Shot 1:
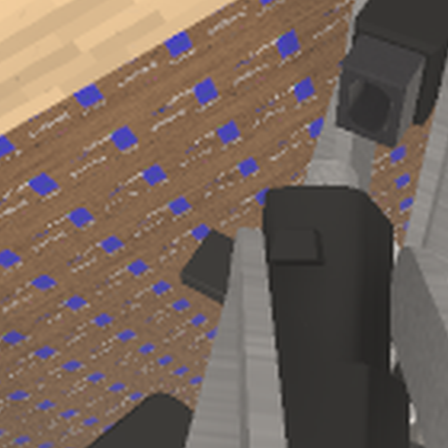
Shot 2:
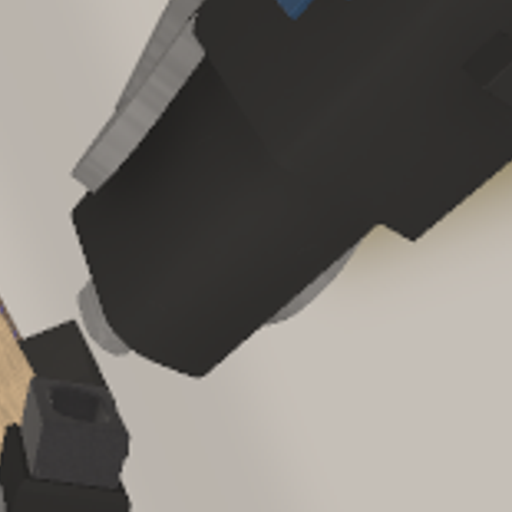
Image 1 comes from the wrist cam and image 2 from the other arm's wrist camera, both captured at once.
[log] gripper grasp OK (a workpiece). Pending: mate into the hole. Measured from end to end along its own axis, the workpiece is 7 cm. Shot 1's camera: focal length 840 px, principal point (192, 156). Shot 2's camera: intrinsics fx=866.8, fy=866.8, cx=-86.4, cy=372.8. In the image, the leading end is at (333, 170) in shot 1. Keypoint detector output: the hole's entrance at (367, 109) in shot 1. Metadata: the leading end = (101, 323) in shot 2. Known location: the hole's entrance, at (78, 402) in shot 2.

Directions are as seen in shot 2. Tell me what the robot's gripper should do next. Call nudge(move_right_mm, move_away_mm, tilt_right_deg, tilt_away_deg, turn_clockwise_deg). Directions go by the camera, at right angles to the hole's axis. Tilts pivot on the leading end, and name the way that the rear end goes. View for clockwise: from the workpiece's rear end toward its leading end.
nudge(-0.5, 2.3, -27, 15, 15)
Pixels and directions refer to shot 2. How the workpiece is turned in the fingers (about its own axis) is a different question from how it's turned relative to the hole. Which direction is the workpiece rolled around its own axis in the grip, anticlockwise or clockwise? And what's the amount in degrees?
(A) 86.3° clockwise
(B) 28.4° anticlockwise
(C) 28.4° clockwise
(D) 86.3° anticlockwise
B
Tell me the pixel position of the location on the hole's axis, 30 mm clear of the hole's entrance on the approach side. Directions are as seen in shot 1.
(261, 274)
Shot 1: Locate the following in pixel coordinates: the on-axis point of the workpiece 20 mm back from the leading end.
(326, 320)
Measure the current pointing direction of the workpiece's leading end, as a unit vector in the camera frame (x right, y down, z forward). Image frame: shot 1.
[0.10, -0.94, 0.32]
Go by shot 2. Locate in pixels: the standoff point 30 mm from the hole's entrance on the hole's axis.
(142, 126)
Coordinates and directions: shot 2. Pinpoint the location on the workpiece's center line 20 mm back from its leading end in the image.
(241, 179)
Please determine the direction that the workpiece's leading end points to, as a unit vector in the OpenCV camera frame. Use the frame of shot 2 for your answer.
[-0.50, 0.62, 0.61]
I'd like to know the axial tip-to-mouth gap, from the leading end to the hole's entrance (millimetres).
10
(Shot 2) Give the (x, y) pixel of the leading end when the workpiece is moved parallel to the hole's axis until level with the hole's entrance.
(81, 411)
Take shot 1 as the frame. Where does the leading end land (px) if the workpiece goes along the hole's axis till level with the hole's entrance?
(365, 120)
